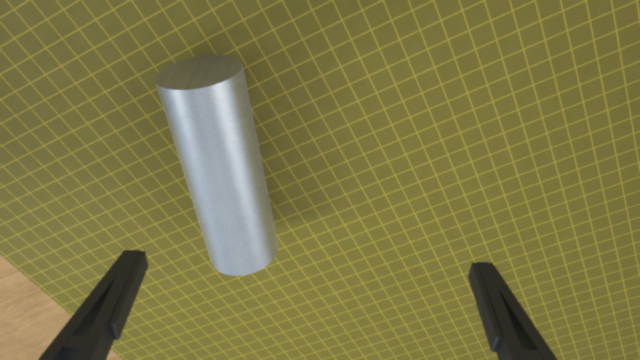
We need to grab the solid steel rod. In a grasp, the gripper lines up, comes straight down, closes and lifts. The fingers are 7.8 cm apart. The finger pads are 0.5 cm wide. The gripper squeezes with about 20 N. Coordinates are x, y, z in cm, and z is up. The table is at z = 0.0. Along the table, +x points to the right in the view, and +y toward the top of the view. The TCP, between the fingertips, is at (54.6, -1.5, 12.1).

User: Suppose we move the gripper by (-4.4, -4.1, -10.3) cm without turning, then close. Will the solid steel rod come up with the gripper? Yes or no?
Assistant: Yes

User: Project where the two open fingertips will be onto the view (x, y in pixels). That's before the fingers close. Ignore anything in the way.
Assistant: (134, 163) and (305, 169)

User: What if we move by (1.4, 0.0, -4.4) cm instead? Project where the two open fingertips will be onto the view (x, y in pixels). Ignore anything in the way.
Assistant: (232, 159) and (481, 168)

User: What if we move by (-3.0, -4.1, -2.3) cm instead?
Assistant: (100, 300) and (339, 308)

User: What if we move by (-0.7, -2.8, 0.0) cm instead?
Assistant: (140, 333) and (425, 342)

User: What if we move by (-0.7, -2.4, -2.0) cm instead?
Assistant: (158, 269) and (416, 277)

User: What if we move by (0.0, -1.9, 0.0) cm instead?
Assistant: (162, 311) and (457, 321)

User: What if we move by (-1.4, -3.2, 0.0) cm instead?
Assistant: (119, 342) and (399, 351)
